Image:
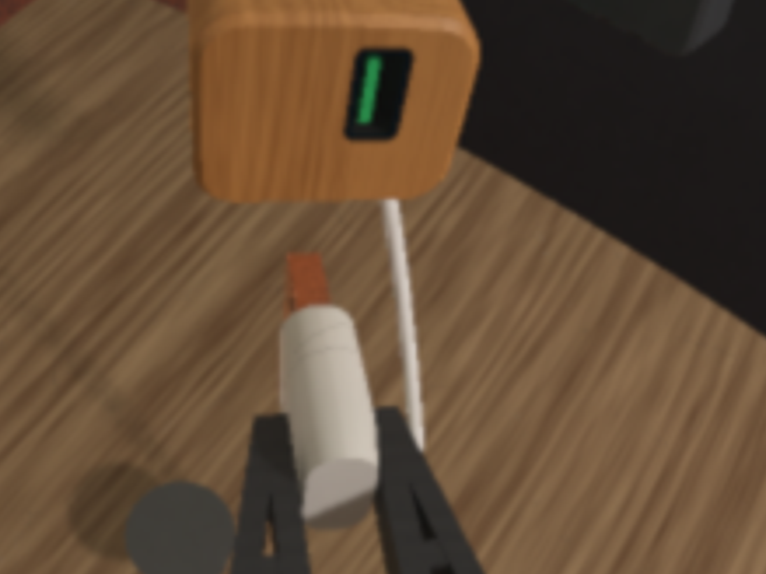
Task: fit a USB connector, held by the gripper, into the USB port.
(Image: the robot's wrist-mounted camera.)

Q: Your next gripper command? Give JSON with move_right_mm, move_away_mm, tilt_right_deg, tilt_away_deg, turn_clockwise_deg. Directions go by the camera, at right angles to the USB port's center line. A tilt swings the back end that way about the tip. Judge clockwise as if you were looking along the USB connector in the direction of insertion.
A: {"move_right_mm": 14.4, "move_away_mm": -22.9, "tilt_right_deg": -3, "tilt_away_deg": 8, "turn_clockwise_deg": 1}
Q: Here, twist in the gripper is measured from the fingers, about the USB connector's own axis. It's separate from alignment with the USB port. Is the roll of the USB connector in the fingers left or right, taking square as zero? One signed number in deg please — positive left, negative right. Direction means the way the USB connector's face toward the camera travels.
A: 0
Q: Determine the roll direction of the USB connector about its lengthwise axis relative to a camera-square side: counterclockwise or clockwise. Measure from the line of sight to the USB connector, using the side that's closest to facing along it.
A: Clockwise
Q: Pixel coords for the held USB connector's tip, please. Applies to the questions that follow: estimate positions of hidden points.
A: (301, 285)
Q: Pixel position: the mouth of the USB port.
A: (377, 96)
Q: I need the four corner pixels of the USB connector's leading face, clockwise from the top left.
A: (286, 253), (320, 251), (314, 316), (283, 317)
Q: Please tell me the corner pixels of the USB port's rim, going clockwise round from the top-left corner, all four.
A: (363, 54), (406, 55), (390, 134), (351, 134)
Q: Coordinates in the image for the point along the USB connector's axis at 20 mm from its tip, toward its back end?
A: (322, 401)
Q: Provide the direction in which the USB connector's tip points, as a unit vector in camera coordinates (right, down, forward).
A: [-0.06, -0.74, 0.67]
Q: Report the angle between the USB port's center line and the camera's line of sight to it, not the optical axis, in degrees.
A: 41
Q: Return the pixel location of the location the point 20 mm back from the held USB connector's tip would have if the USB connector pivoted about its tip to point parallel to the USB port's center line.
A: (318, 415)
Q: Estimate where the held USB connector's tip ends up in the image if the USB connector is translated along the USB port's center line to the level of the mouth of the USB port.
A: (294, 238)
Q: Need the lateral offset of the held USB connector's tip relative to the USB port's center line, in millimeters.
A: 27
